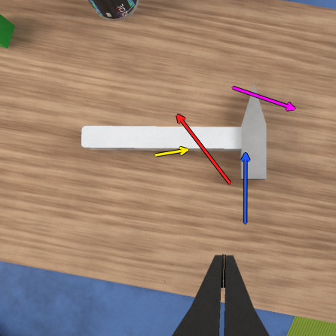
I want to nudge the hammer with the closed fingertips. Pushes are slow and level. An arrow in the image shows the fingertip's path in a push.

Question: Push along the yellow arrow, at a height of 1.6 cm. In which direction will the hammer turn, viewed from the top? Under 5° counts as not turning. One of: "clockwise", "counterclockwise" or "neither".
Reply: neither
